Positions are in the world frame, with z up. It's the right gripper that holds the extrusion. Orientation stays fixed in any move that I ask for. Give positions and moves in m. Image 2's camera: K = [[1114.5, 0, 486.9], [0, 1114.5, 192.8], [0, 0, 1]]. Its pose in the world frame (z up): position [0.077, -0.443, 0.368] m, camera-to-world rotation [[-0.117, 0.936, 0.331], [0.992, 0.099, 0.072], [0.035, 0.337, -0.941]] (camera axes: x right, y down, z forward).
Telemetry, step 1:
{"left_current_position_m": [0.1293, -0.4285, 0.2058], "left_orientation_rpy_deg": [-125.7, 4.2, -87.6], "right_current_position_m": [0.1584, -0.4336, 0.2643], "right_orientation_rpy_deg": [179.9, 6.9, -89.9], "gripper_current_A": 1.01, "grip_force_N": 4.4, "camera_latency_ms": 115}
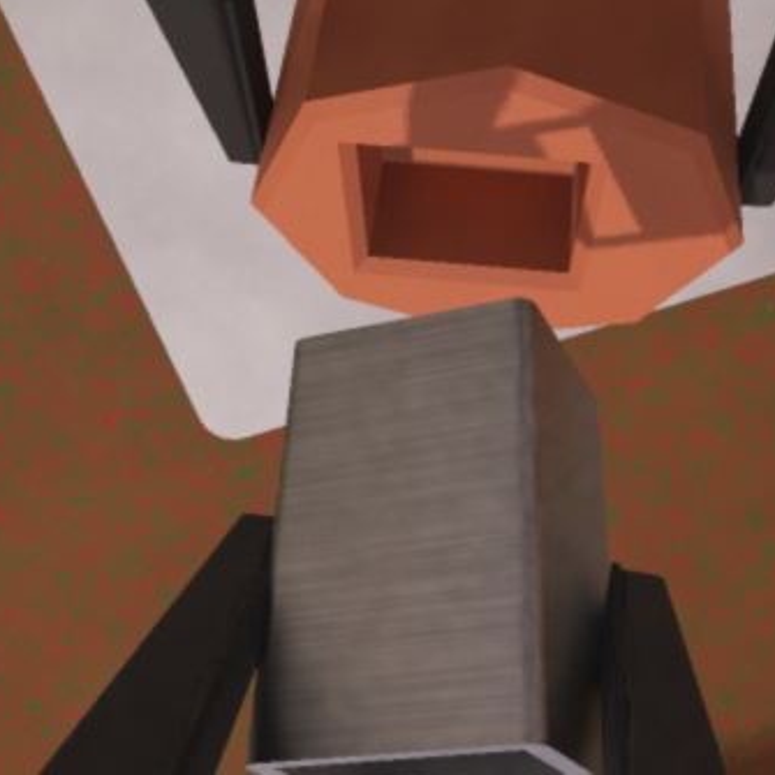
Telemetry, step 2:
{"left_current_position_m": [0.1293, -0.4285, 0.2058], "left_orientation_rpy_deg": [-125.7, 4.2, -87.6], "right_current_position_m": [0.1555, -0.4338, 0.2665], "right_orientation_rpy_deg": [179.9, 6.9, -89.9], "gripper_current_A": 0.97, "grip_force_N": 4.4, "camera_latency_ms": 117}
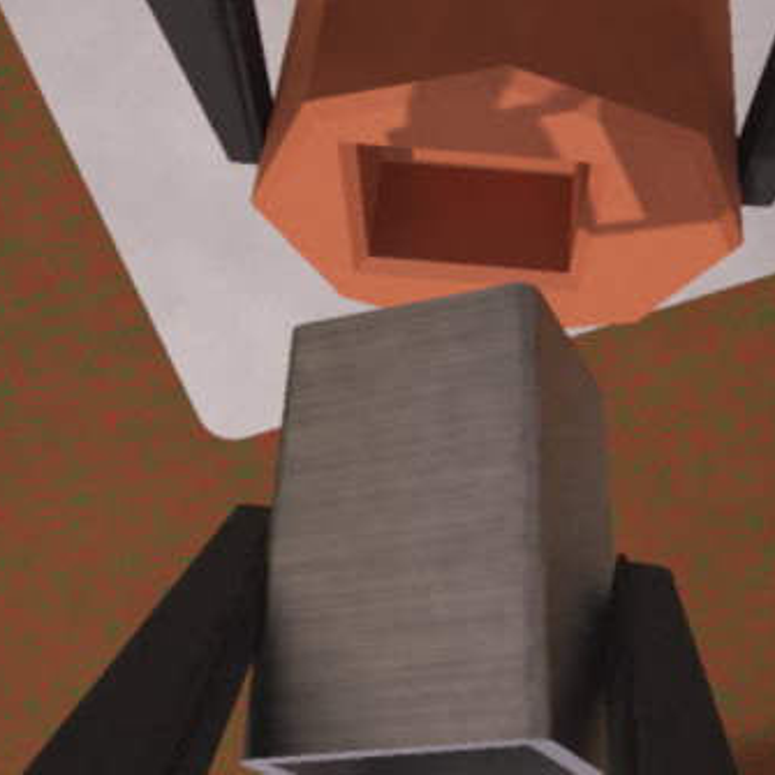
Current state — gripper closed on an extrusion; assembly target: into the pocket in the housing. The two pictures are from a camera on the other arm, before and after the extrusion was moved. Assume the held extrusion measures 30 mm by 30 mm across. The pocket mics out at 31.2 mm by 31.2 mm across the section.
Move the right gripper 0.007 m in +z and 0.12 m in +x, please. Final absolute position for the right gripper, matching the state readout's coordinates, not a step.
[0.2755, -0.4338, 0.2735]
